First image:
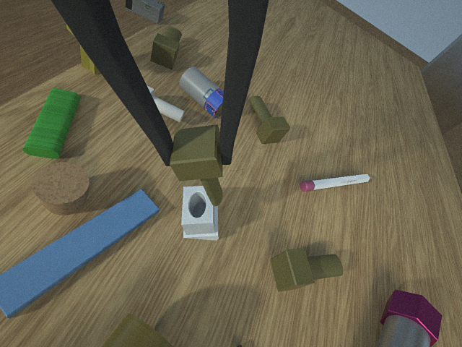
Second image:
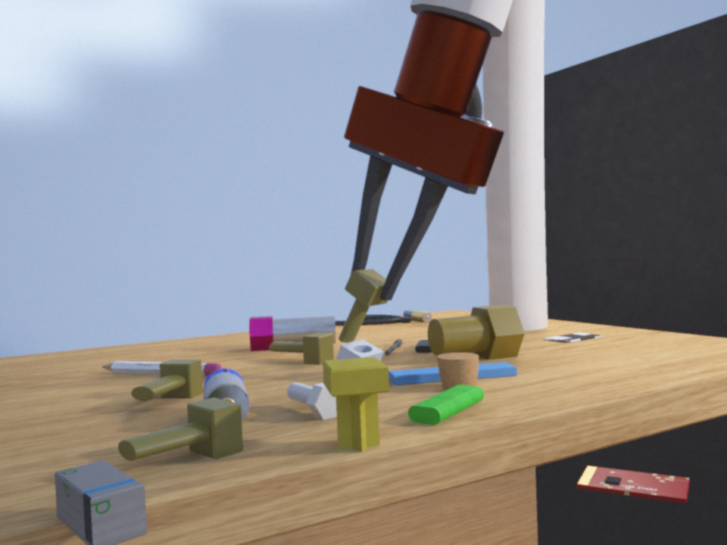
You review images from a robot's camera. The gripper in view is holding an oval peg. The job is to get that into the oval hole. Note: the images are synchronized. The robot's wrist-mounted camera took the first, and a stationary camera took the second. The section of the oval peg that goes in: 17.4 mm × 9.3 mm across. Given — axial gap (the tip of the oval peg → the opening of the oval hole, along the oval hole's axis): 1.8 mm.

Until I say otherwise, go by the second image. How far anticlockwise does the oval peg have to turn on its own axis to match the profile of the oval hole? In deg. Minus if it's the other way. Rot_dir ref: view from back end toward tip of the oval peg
3

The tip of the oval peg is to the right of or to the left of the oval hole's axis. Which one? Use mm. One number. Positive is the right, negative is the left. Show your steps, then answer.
Tip at [346, 339], oval hole at [362, 348]
Gap along the axis ≈ 1.8 mm
Pushed straight in, it lands at [345, 341]
Its miss has a component of 18.1 px to the left
Scale that way ≈ 1.3 px/mm
Offset = 18.1 / 1.3 = 13.9 mm
So: -13.9

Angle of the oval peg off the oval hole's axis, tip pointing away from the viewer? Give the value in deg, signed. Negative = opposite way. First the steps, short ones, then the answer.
If it were straight, the oval peg would be seen about 68° from end-on
It's seen about 63° from end-on
Its back end leans 68 - 63 = 5° toward the viewer, so its tip points away from the viewer
So: 5

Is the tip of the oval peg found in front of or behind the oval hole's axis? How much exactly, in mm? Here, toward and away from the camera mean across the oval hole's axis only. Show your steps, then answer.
The second image: tip at [346, 339], oval hole at [362, 348]
The first image: tip at [216, 195], oval hole at [197, 204]
Let g be the gap along the axis, d the offset away from the second image's camera, and s the offset to the right in the second image
s ≈ -13.9 mm
In the second image it looks 2.6 mm out along the axis: 0.93 g + 0.37 d + 0.01 s = 2.6
In the first image it looks 1.9 mm out along the axis: 0.47 g - 0.85 d - 0.24 s = 1.9
Solving: g = 1.9 mm, d = 2.7 mm
So: behind, 2.7 mm
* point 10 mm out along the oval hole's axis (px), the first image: [195, 197]
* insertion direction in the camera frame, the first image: [0.02, 0.56, 0.83]
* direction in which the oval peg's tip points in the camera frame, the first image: [0.16, 0.56, 0.81]
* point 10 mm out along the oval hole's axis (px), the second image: [366, 336]
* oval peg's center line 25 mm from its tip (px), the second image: [358, 312]
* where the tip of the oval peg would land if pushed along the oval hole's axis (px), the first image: [216, 196]

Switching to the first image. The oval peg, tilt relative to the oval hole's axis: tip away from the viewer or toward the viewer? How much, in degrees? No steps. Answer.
toward, 3°
